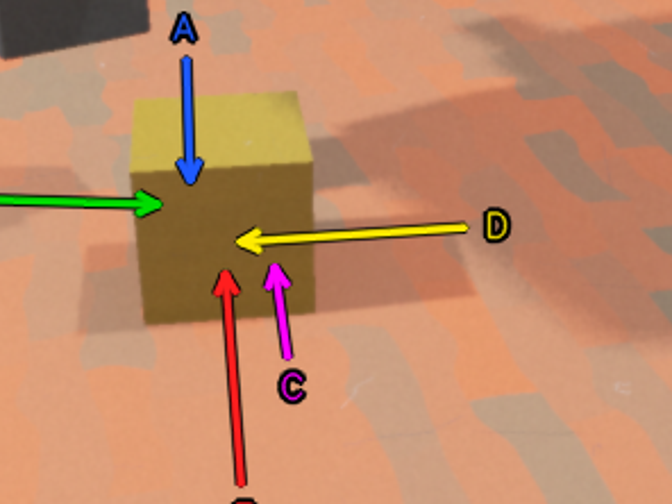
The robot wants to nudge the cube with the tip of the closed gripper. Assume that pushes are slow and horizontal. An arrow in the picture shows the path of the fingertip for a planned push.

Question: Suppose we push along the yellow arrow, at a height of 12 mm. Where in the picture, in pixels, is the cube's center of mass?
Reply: [223, 204]

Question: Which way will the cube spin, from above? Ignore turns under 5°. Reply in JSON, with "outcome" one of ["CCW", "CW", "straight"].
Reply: {"outcome": "CW"}
